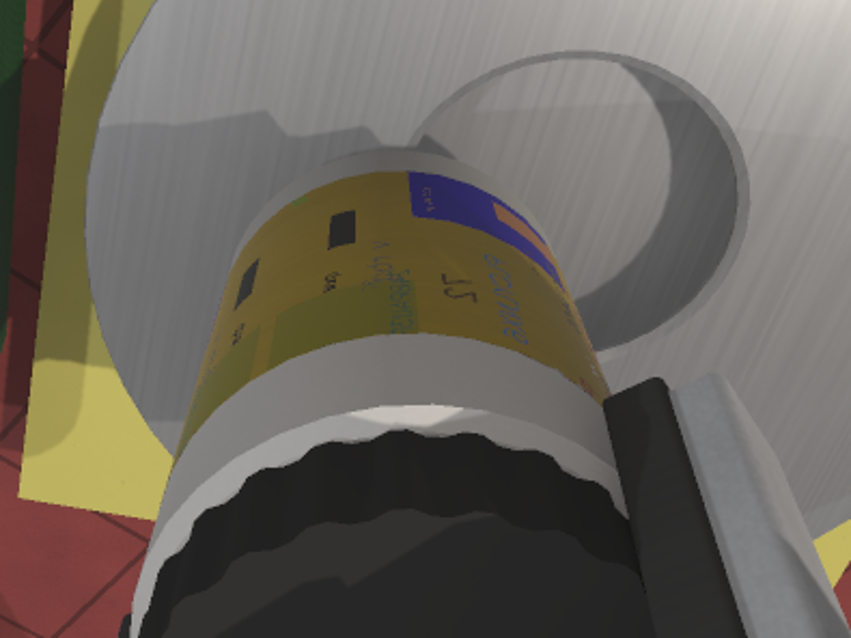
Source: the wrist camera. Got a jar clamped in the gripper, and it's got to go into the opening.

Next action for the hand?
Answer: Swing the jar's tail end 2° left and 6° to the far side, pivoting on its leading end. Move the jar 35.2 mm right and 10.7 mm to the near side. Then push it straight in.
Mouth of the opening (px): (566, 221)
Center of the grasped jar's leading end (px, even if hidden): (394, 302)
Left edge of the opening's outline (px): (397, 245)
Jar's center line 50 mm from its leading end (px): (402, 471)
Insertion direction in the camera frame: [-0.02, -0.42, 0.91]
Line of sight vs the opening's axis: 32°
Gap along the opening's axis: 3.6 mm
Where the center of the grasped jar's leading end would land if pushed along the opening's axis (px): (394, 291)
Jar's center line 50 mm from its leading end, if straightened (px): (394, 501)
